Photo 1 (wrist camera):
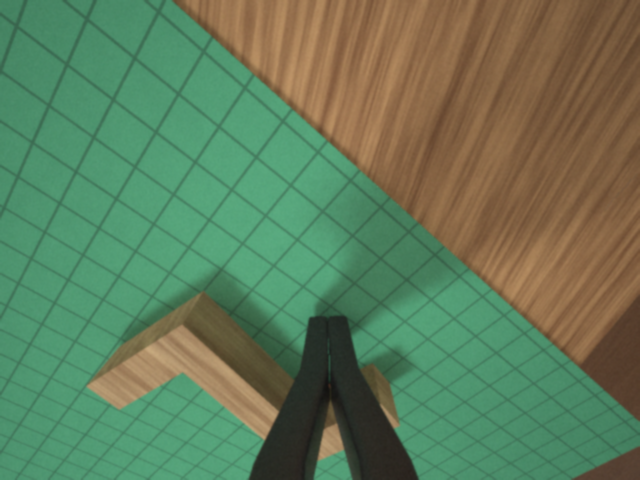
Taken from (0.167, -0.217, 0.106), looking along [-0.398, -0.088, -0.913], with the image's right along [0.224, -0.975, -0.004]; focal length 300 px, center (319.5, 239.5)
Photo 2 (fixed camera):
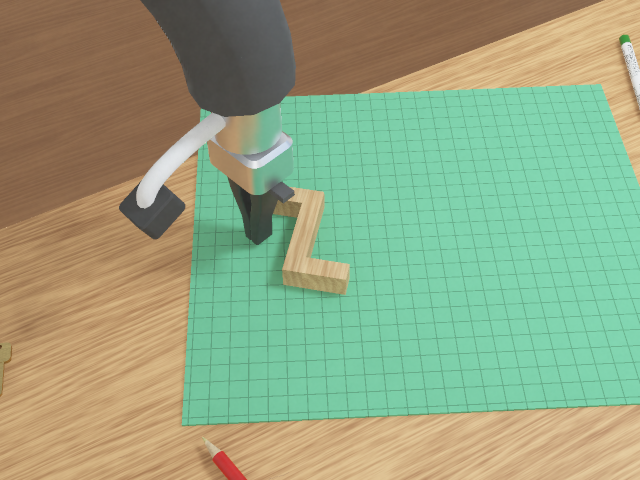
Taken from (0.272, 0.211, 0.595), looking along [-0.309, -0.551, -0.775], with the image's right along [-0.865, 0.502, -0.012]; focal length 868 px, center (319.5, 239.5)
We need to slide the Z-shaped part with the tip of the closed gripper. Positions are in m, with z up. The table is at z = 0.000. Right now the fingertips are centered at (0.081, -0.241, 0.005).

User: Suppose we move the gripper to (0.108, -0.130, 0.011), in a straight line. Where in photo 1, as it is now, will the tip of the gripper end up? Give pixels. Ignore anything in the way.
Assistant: (31, 226)

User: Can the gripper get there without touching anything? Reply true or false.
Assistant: false

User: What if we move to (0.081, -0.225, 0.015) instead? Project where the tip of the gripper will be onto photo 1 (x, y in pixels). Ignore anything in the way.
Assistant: (290, 343)

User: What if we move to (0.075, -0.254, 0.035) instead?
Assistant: (363, 412)

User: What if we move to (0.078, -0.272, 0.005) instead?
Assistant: (396, 351)

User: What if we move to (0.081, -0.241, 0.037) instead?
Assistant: (330, 401)
